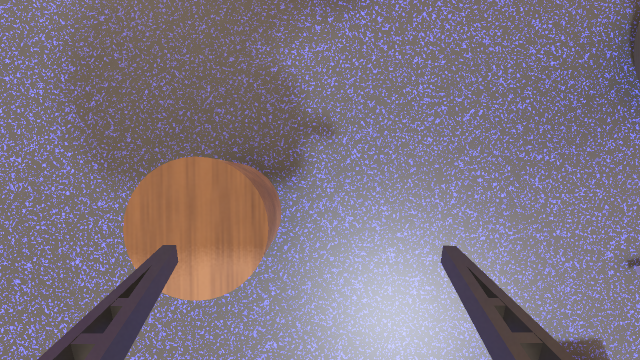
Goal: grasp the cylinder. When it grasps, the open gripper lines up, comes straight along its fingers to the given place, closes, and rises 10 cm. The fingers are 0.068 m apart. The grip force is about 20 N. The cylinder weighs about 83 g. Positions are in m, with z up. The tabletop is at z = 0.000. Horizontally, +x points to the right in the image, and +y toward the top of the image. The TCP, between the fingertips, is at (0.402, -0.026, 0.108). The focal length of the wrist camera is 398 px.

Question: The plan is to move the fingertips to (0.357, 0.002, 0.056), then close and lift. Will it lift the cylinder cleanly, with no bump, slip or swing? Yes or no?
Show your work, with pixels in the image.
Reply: Open fingertips: (104, 154) and (282, 155)
Their height above the table: 0.056 m
Way in: clear.
The fingers overlap it by 0.010 m from their tips.
They meet a corner or a slope.
That's too steep for friction to hold.
Answer: No
